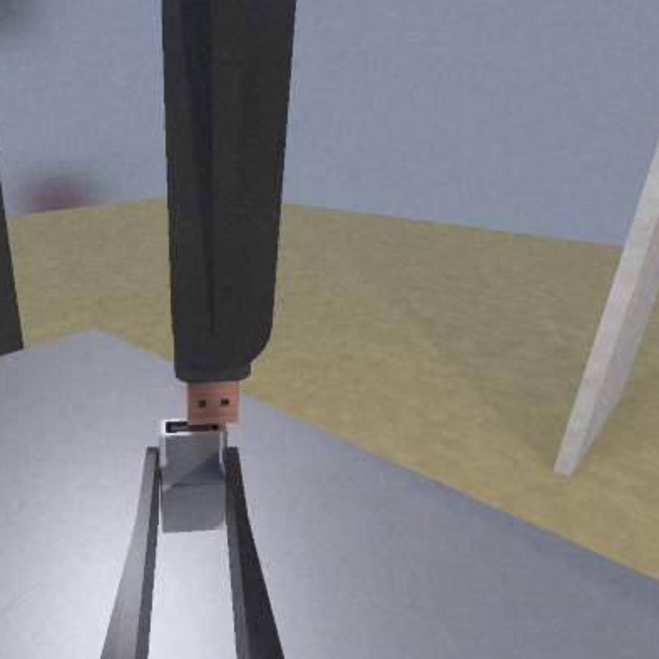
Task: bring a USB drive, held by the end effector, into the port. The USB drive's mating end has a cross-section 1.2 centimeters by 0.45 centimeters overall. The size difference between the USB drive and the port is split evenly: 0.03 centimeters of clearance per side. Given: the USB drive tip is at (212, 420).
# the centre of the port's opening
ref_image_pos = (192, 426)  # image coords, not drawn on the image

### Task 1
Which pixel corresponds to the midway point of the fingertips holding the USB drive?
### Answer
(220, 354)

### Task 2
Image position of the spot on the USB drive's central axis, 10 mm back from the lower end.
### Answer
(212, 381)

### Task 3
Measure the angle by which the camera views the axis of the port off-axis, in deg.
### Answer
58.3°

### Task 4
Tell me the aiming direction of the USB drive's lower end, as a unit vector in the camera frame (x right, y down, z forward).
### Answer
[0.01, 0.93, 0.36]

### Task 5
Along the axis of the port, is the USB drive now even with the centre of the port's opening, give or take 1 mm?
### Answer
yes

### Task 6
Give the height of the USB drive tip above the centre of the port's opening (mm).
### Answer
0.3 mm

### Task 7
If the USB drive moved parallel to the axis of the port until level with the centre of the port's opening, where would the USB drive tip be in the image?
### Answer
(212, 421)

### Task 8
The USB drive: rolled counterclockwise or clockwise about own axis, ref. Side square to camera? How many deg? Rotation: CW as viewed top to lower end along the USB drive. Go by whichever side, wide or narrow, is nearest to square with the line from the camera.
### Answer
counterclockwise, 7.6°

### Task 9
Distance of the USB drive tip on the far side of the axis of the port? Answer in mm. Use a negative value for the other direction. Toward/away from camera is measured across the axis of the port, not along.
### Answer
2.4

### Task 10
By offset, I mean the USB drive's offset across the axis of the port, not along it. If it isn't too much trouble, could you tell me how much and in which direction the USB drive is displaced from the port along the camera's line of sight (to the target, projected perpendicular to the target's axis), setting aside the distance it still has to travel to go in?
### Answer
2.4 mm away from the camera

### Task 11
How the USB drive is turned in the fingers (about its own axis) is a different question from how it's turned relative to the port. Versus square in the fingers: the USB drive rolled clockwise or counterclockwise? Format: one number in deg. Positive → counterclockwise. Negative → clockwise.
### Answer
8.3

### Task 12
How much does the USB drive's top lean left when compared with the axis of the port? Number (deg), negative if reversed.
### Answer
0.5

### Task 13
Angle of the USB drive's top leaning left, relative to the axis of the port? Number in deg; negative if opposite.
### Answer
0.5

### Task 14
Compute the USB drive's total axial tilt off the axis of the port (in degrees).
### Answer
2.5°
